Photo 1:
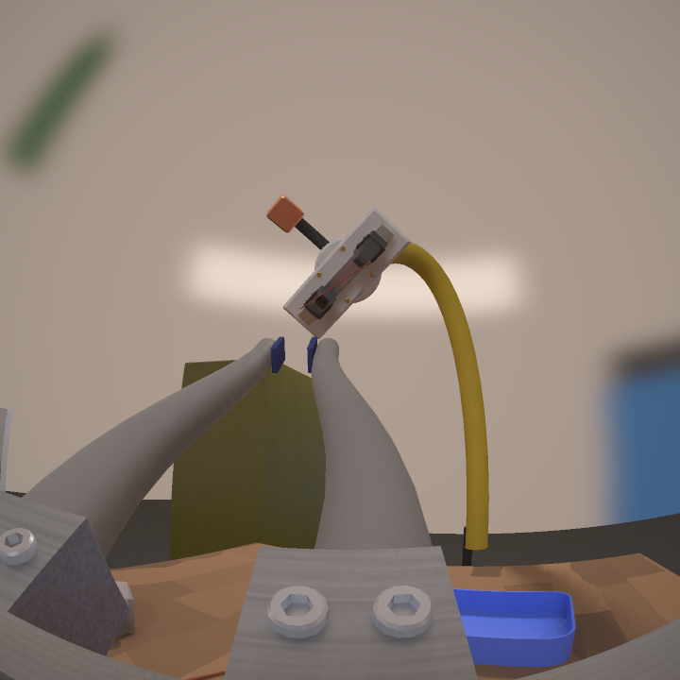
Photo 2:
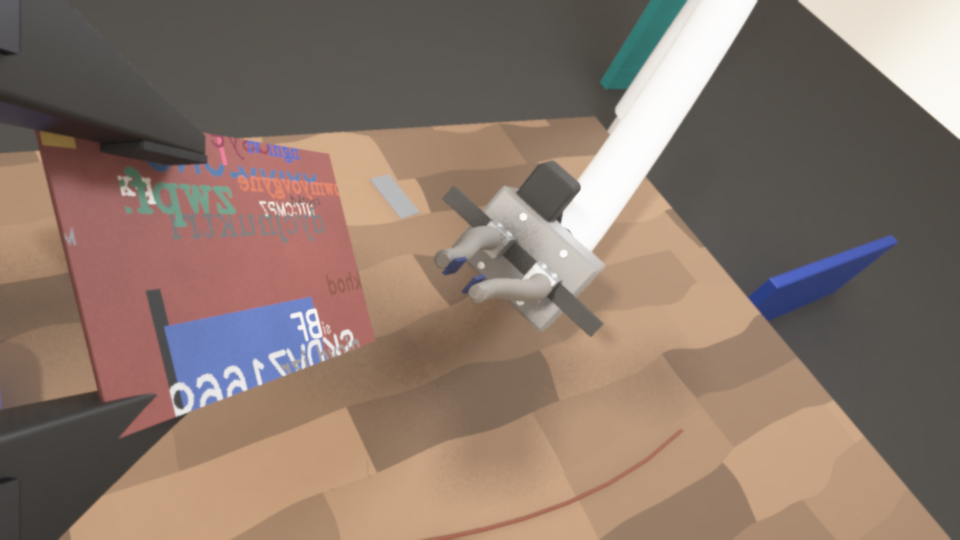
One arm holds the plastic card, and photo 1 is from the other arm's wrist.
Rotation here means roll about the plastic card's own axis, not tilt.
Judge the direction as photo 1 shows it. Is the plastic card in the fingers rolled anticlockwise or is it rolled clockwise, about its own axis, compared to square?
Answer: clockwise
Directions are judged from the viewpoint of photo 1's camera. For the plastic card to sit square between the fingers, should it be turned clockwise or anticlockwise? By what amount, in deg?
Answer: anticlockwise, 13.4 degrees
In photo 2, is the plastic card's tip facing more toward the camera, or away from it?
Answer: away
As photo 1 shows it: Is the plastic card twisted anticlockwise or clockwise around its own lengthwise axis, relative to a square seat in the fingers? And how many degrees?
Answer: clockwise, 13.4 degrees
